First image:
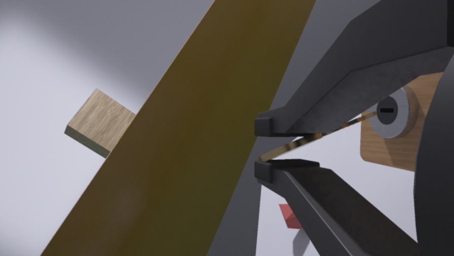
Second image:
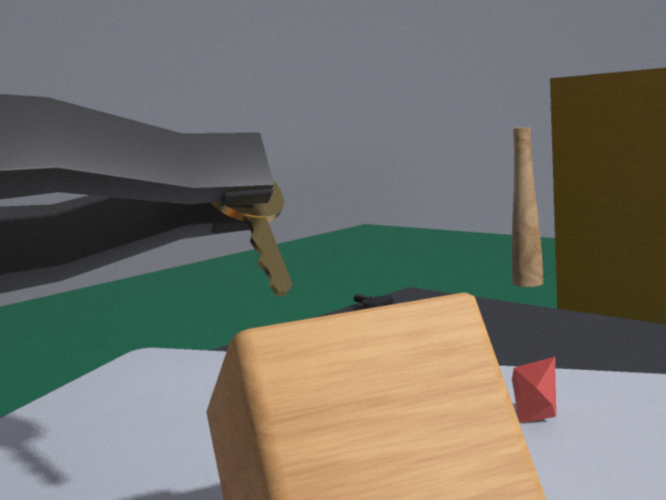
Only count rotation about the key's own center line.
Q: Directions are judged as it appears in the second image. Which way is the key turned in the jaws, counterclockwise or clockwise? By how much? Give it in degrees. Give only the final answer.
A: 15° clockwise
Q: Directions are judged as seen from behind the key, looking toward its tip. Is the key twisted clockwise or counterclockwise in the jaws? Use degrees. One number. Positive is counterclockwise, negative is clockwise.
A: 15
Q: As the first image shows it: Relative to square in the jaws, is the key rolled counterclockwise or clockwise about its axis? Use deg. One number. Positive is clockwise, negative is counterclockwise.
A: -15
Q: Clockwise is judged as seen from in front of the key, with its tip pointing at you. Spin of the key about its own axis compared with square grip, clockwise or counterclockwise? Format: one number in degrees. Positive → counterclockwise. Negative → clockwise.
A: -15
